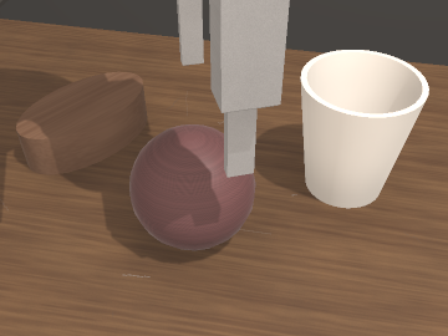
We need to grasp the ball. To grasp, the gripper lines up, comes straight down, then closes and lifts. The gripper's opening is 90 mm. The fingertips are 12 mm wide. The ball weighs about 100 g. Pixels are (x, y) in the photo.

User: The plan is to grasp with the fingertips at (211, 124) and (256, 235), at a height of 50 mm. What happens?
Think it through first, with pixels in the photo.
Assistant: Way in: clear.
The fingers overlap it by 16 mm from their tips.
They meet a corner or a slope.
That's too steep for friction to hold.
Answer: It slips out of the fingers as they lift.
